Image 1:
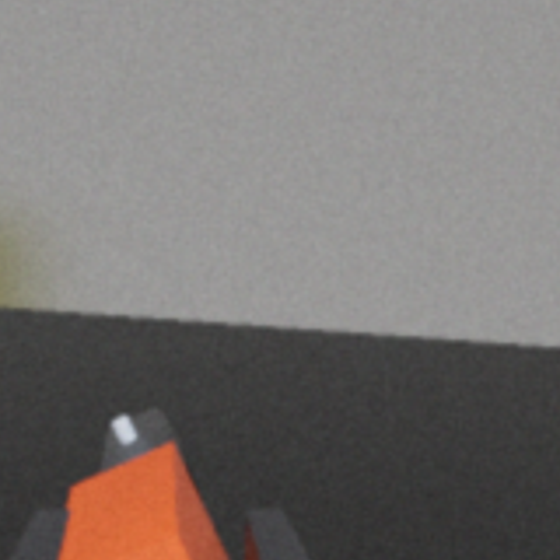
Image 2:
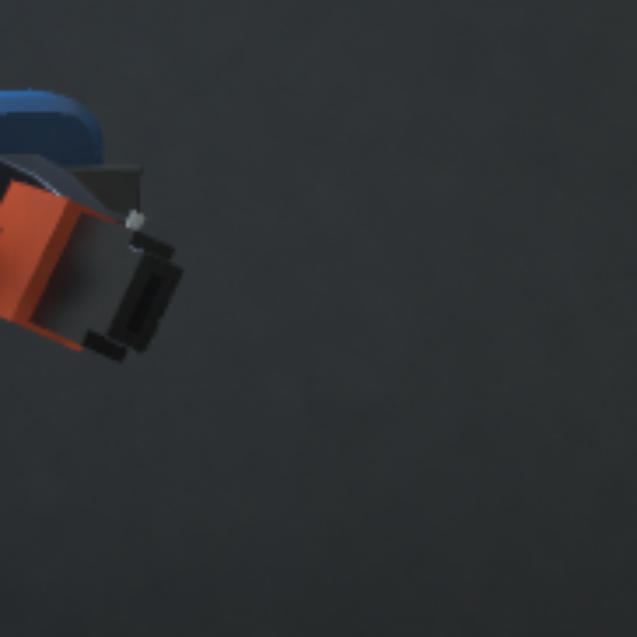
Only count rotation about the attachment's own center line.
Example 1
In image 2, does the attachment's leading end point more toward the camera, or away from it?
toward

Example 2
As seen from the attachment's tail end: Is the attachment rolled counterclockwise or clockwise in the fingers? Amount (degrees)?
counterclockwise, 24.8°

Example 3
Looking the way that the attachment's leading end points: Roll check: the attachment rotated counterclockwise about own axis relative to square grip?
yes

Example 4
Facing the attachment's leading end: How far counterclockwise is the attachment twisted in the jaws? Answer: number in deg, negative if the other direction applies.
-24.8
